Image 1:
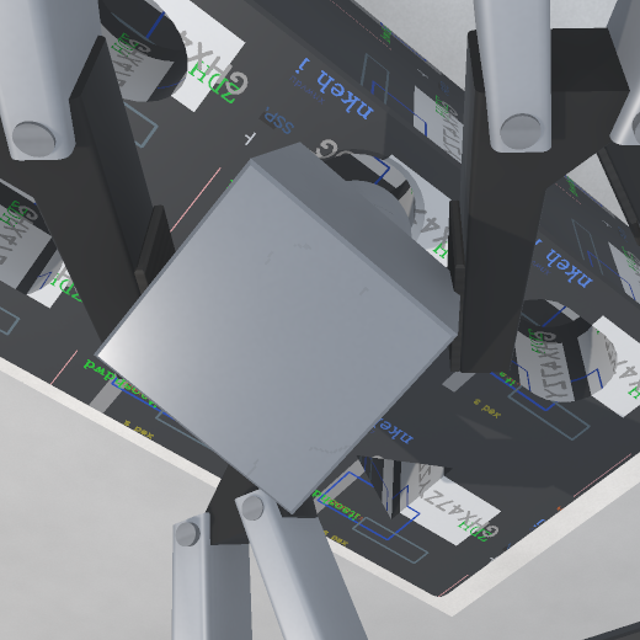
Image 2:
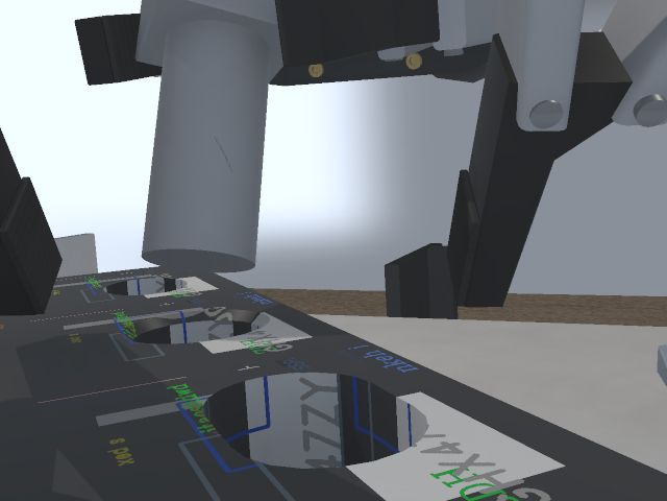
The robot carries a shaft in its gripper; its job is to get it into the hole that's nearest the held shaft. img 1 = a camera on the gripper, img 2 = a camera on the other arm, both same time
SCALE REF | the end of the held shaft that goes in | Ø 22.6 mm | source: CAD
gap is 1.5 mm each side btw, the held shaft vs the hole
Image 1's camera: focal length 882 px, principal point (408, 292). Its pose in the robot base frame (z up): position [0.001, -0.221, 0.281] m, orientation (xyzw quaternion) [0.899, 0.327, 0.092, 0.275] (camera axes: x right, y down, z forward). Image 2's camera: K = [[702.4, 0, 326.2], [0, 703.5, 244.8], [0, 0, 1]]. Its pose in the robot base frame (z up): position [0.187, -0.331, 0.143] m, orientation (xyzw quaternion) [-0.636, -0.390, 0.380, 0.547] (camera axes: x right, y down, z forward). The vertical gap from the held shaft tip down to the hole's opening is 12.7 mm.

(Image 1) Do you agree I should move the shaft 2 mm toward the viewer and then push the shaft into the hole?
No. That move goes the wrong way. Tilt the shaft's tail end 6° to the right and 20° away from the viewer, pivoting on its leading end. Shift the shaft 2 mm away from the viewer. Then slide it straight in.
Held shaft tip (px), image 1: (356, 236)
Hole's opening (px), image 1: (356, 212)
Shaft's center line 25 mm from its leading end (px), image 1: (337, 259)
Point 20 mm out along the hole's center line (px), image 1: (350, 260)
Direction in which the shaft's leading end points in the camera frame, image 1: [0.07, -0.23, 0.97]
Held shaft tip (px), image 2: (199, 261)
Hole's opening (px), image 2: (196, 324)
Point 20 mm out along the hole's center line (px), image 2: (188, 226)
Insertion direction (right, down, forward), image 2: [0.06, 0.99, 0.11]
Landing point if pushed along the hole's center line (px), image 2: (203, 323)
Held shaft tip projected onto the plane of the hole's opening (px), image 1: (359, 206)
